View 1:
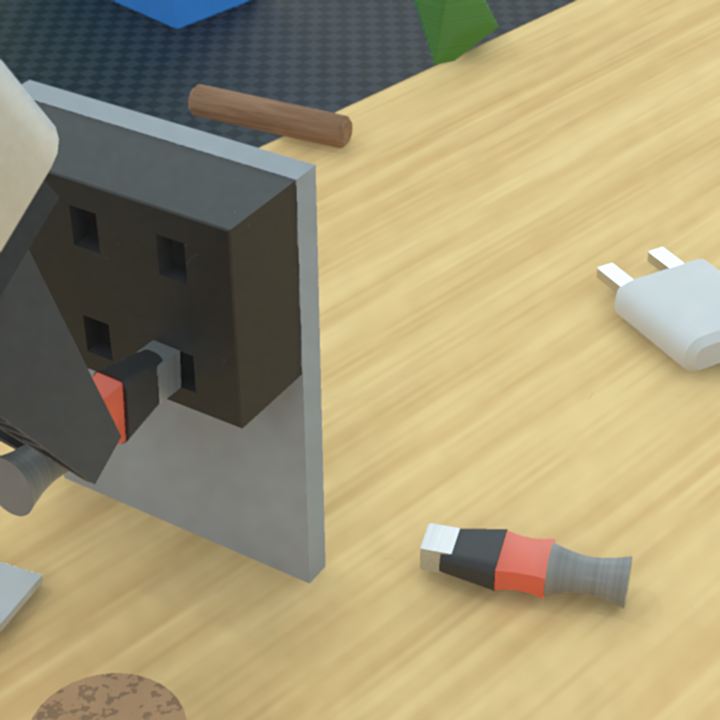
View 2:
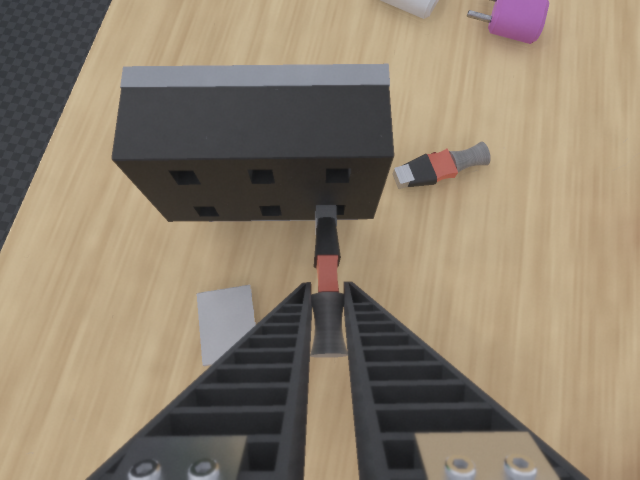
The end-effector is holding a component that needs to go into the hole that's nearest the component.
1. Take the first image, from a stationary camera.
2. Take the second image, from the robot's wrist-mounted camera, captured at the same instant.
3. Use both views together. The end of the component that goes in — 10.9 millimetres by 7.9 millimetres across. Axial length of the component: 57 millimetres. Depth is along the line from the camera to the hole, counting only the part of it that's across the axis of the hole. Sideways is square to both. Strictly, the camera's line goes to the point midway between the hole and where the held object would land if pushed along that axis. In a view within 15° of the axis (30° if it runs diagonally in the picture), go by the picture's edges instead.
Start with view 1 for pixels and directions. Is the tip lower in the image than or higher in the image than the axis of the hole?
higher
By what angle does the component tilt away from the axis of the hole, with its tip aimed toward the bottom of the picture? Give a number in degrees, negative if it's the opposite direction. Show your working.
Tip at (167, 363)
50 mm back along its center line: (30, 470)
If it were straight, that would be at (30, 475)
The difference has a component of 4.2 px toward the top of the picture
At about 4.54 px/mm, that's 4.2 / 4.54 = 0.9 mm
Its back end leans asin(0.9 / 50) = 1° that way, so its tip points toward the bottom of the picture
Final answer: 1
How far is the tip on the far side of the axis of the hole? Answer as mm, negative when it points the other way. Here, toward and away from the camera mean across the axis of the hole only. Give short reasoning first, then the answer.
View 1: tip at (167, 363), hole at (181, 369)
View 2: tip at (325, 210), hole at (334, 210)
Let g be the gap along the axis, d the offset away from view 1's camera, and s the offset downward in view 1
s ≈ -3.2 mm
In view 1 it looks 1.5 mm out along the axis: 0.78 g + 0.63 d = 1.5
In view 2 it looks -3.7 mm across the axis (right is positive): -0.7 d + 0.71 s = -3.7
Solving: g = 0.3 mm, d = 2.0 mm
Final answer: 2.0
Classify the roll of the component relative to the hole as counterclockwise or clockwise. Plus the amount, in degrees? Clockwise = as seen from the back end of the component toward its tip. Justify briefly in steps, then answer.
Across its tip, its midline runs from (155, 358) to (180, 368)
Matched to the hole, that would run from (155, 358) to (180, 367)
So it's rolled about 2° clockwise
Final answer: 2° clockwise
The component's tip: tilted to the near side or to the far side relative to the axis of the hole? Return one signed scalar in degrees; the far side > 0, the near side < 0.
1
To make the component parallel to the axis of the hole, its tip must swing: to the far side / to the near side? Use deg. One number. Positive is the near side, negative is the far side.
1
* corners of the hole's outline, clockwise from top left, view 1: (165, 345), (193, 355), (196, 393), (169, 382)
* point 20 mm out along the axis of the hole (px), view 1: (129, 412)
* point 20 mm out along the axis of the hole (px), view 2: (335, 257)
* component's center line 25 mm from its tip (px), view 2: (327, 270)
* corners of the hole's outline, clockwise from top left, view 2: (324, 205), (345, 204), (344, 214), (324, 215)
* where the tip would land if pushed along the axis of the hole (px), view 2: (325, 209)
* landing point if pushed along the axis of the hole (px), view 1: (168, 362)
